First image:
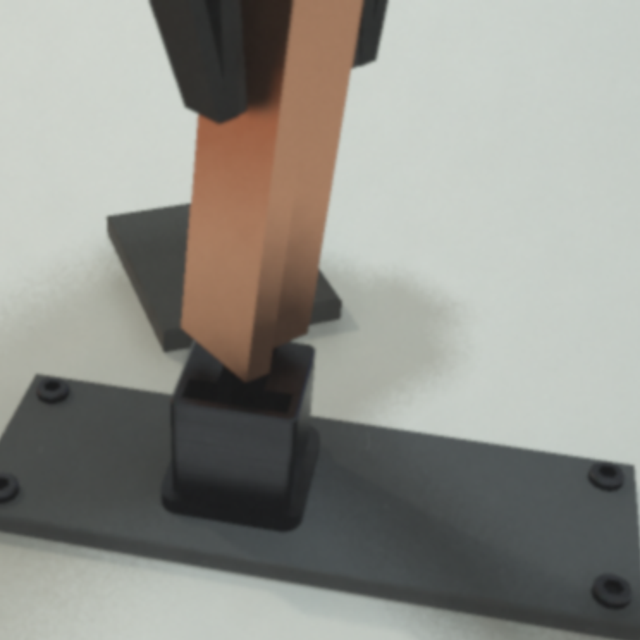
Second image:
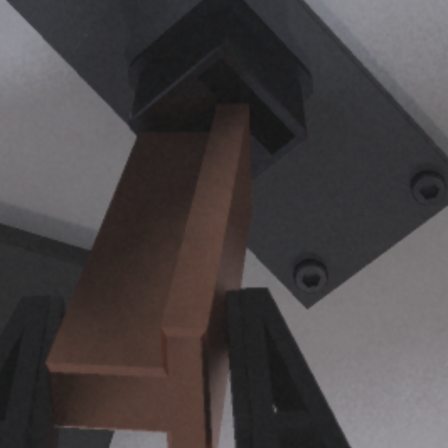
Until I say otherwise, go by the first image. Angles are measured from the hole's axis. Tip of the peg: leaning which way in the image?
Left
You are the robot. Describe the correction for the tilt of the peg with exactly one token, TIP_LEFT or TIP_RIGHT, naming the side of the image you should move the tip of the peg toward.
TIP_RIGHT
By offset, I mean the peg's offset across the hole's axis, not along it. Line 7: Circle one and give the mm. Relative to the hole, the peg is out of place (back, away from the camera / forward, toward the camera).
Back, away from the camera, 4 mm
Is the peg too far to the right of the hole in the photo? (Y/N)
Y
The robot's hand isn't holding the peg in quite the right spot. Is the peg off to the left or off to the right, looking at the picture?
It's off to the right.
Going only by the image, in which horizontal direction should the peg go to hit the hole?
Leftward
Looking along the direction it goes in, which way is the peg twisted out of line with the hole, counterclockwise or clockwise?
It's twisted 40° clockwise out of line.
